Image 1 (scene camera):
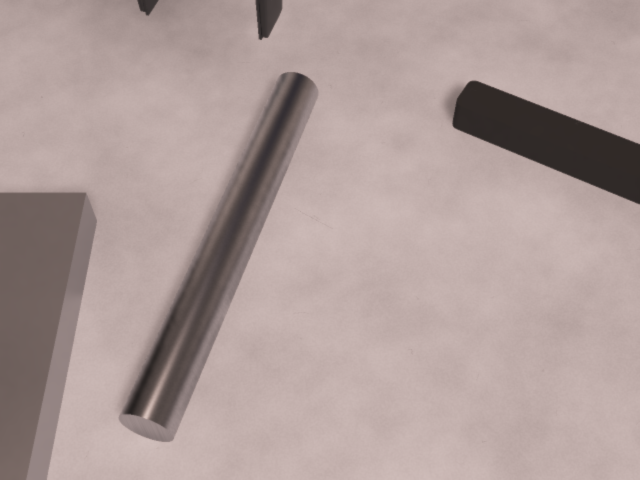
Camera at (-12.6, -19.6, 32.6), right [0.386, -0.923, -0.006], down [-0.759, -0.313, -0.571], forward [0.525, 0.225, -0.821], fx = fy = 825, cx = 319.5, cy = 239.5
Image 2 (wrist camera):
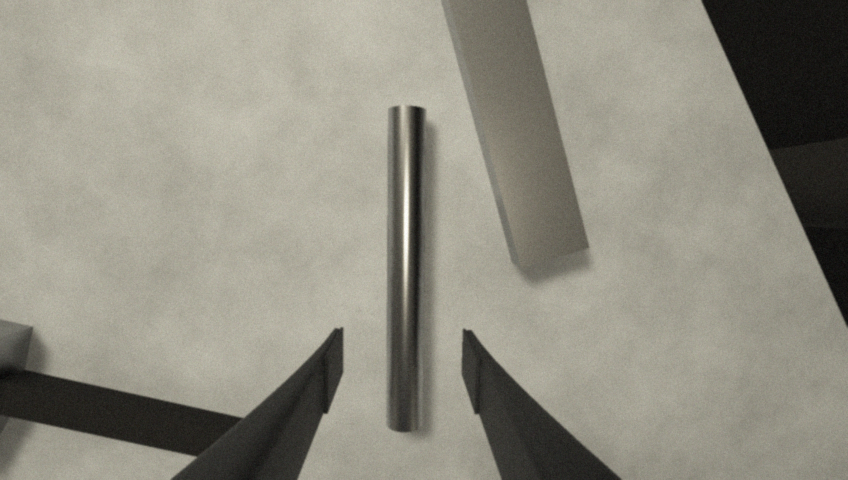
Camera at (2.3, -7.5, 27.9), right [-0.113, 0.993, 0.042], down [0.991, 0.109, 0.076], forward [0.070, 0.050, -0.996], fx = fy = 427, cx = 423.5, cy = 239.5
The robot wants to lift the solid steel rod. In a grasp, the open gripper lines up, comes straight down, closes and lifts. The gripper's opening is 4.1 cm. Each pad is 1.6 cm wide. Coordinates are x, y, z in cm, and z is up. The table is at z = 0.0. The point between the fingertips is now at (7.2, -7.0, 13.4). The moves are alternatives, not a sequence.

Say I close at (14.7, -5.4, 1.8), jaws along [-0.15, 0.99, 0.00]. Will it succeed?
No.

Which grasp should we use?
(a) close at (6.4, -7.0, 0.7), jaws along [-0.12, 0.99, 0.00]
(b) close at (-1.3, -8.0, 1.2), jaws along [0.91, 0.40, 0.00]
(a)

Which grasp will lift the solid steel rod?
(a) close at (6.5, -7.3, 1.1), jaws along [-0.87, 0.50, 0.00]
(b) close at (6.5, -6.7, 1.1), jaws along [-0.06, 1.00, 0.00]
(b)

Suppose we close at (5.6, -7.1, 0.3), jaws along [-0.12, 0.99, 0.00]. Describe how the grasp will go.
It's held firmly, and lifts cleanly.
